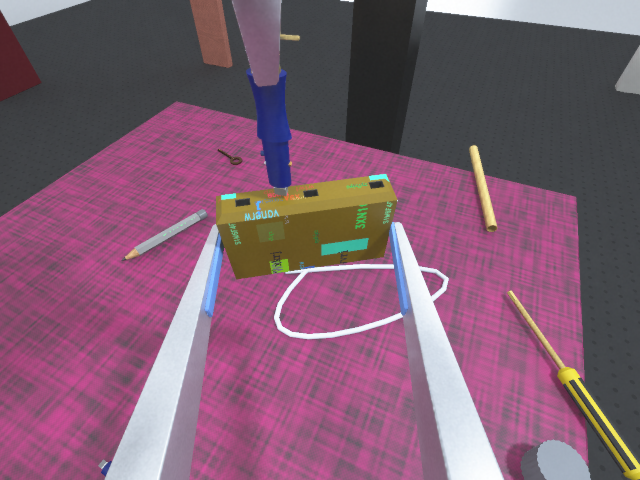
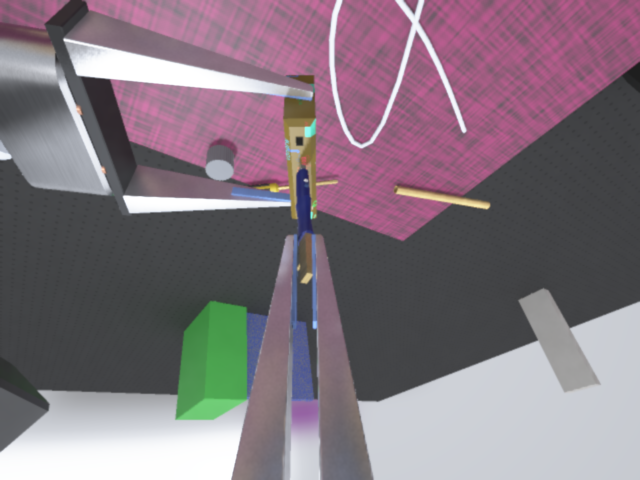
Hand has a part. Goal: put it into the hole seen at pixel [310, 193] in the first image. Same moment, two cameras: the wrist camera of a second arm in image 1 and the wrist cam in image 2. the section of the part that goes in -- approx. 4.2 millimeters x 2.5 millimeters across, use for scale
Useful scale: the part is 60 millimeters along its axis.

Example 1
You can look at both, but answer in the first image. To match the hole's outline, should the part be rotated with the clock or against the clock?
against
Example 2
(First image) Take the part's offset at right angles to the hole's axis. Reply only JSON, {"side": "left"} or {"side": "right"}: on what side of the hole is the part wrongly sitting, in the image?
{"side": "left"}
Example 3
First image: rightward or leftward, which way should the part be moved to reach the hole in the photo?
rightward
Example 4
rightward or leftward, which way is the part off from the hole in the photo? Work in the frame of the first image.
leftward
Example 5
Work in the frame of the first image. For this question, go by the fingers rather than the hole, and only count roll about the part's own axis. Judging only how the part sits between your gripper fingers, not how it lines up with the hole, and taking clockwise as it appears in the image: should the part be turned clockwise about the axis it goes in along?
No
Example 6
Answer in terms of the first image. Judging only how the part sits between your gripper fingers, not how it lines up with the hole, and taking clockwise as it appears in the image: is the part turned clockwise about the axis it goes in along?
Yes
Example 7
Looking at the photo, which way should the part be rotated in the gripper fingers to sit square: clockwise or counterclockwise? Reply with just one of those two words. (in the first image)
counterclockwise
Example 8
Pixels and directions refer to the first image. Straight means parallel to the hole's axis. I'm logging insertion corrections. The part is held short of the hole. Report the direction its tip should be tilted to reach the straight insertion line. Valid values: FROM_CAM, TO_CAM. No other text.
FROM_CAM
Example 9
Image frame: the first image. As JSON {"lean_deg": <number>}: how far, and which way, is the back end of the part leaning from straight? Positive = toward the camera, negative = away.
{"lean_deg": -2}
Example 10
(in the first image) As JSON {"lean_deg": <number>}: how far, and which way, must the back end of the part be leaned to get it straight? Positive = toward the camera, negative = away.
{"lean_deg": 2}
